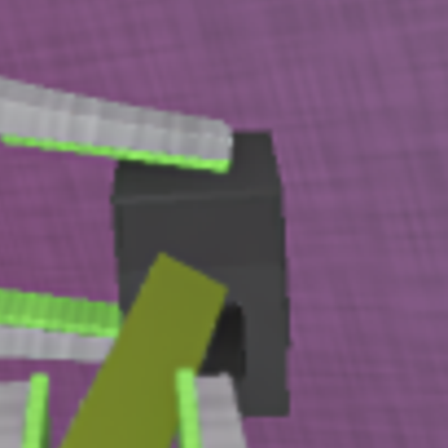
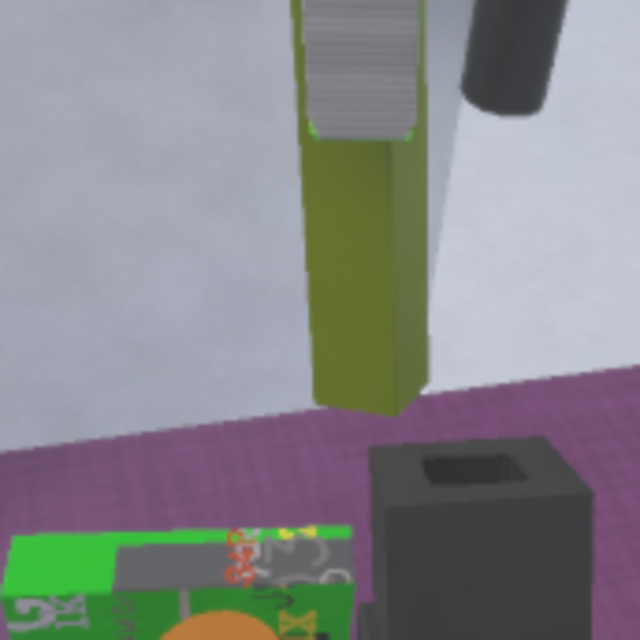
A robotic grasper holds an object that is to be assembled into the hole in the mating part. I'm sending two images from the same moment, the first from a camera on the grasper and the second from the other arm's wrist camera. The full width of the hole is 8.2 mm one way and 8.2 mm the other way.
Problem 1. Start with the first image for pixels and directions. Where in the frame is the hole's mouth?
(204, 344)
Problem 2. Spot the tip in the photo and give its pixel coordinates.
(178, 301)
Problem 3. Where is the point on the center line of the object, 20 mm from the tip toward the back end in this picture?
(128, 415)
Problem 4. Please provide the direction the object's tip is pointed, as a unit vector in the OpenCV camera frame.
[0.22, -0.19, 0.96]
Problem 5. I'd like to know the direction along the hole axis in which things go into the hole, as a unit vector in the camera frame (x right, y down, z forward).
[0.03, -0.19, 0.98]
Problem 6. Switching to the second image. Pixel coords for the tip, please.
(372, 392)
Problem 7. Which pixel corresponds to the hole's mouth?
(473, 467)
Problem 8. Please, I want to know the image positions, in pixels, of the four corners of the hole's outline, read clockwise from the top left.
(419, 456), (510, 450), (530, 479), (432, 485)
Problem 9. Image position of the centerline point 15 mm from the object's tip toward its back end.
(366, 210)
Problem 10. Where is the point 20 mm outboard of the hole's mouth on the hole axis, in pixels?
(471, 233)
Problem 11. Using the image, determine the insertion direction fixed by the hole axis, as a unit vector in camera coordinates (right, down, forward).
[0.00, 0.97, 0.23]
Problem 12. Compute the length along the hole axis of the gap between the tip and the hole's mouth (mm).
8 mm
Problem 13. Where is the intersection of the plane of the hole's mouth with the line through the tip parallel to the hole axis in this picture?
(375, 481)
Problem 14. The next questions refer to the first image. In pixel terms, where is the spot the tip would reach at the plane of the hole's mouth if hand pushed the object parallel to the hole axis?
(179, 267)
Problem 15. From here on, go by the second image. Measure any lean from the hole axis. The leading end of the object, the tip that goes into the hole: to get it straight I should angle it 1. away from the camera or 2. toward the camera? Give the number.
2
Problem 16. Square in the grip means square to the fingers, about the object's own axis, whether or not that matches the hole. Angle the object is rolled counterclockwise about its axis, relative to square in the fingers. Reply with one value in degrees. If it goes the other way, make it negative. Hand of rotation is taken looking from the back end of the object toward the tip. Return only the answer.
-26
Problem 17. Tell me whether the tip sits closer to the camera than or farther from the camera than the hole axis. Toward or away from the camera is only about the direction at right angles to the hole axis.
closer
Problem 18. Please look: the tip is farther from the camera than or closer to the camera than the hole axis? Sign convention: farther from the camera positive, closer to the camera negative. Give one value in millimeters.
-3
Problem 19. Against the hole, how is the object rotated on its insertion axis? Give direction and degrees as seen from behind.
Clockwise 29°
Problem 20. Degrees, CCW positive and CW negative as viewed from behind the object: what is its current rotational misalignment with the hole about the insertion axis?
-29°
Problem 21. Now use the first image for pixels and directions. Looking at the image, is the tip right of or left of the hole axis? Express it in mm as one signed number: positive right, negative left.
-2
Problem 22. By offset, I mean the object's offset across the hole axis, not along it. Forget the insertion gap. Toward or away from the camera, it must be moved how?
Away from the camera
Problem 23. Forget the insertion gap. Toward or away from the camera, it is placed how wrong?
Too much toward the camera
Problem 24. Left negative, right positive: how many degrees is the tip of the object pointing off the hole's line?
11°
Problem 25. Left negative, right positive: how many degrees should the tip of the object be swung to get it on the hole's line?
-11°
